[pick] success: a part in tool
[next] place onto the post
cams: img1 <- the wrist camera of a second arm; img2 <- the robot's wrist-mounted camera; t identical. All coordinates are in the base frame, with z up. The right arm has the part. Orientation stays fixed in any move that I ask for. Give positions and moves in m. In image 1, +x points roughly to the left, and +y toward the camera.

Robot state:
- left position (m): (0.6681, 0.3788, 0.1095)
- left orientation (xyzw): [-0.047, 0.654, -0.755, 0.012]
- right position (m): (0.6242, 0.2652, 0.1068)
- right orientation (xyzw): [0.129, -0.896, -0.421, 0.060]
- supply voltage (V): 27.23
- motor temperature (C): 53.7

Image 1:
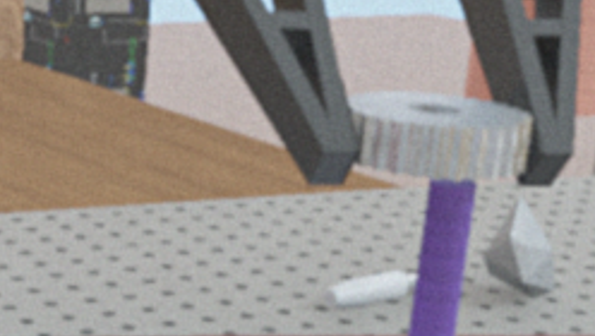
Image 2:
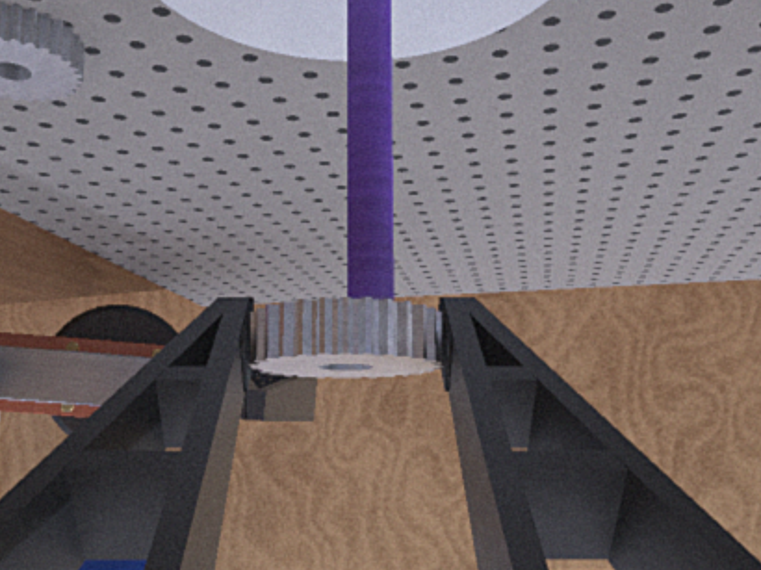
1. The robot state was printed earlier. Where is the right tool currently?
(0.6242, 0.2652, 0.1068)
